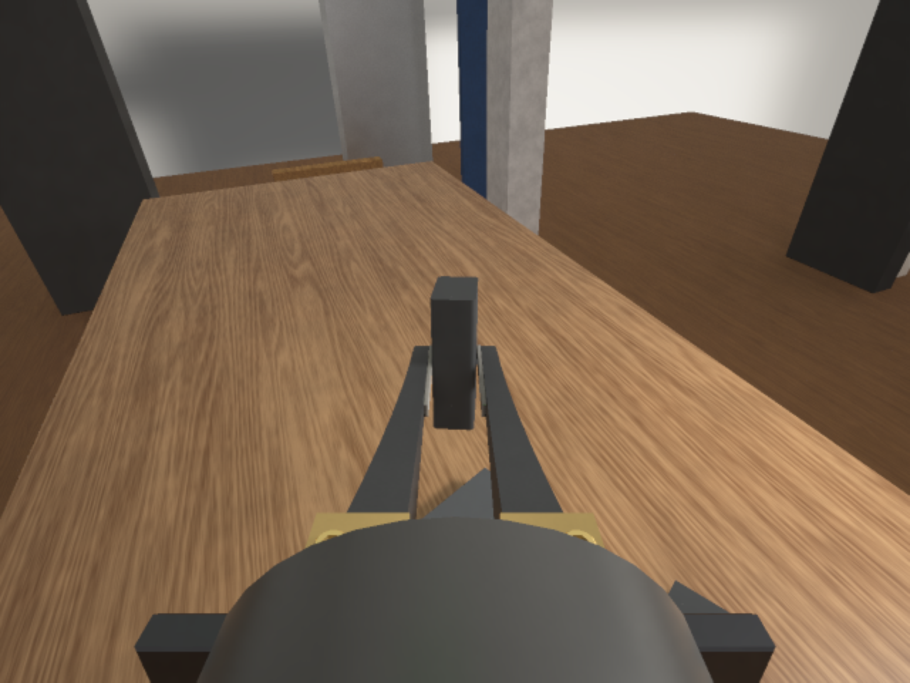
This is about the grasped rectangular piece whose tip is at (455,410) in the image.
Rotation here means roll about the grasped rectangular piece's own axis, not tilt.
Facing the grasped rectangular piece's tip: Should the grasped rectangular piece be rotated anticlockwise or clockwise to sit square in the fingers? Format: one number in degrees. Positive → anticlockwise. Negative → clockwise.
-4
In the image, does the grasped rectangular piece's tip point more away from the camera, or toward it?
Away
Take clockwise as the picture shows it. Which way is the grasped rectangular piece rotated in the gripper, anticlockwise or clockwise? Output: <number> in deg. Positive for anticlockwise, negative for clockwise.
-4
